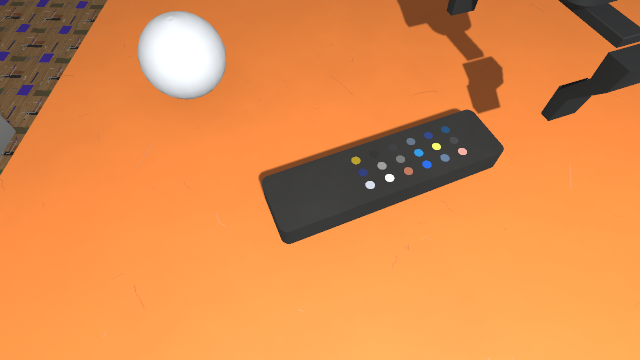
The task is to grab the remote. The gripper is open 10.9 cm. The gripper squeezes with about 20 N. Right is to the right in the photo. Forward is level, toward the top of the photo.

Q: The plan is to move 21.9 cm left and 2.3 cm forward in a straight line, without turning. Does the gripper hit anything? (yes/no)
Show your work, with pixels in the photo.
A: Path of the gripper's tip: [503, 56] to [201, 34]
Height above the table: 7.7 cm to 7.7 cm
Nothing is in the way.
Answer: no
